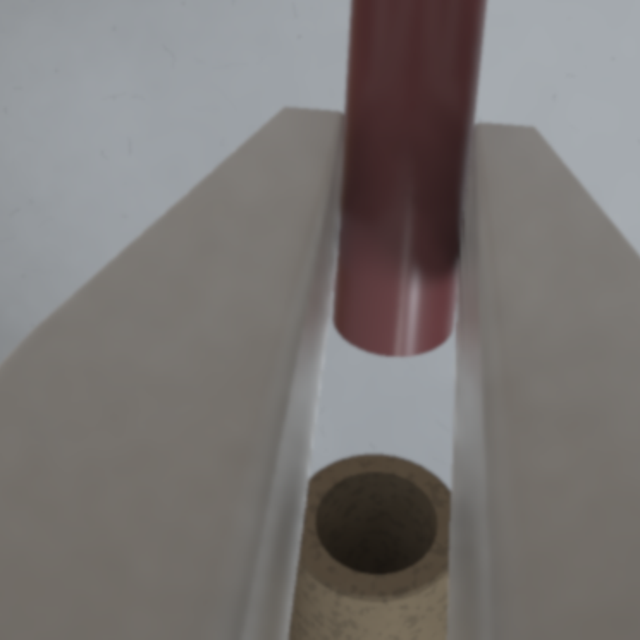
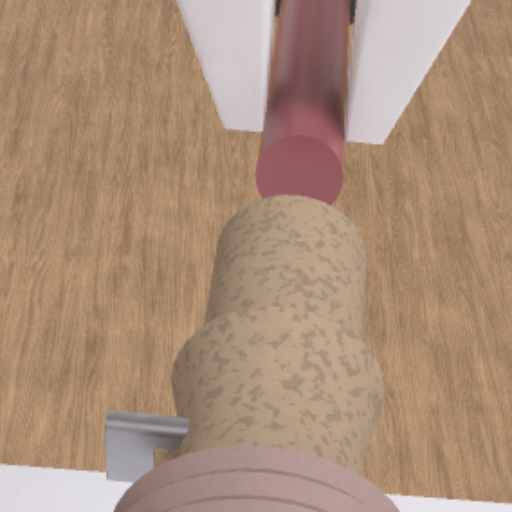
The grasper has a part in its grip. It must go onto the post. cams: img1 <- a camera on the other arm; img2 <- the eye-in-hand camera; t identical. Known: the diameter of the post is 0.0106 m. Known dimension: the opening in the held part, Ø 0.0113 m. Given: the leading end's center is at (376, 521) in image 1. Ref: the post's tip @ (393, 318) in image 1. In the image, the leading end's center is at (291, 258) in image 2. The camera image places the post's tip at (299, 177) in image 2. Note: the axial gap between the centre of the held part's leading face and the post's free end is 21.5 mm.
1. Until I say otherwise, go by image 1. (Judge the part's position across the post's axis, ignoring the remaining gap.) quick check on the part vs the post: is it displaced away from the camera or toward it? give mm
toward the camera, 1.4 mm

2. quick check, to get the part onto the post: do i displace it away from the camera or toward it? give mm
away from the camera, 1.4 mm

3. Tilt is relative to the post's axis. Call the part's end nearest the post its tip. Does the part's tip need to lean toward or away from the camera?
It needs to lean away from the camera.

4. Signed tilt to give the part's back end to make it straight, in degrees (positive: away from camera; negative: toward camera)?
-6.7°
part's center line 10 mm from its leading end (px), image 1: (370, 591)
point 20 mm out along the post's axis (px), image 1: (378, 497)
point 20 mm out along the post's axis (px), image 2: (291, 262)
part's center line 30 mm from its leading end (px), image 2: (270, 457)
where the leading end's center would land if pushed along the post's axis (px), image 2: (300, 166)
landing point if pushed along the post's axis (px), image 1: (392, 328)
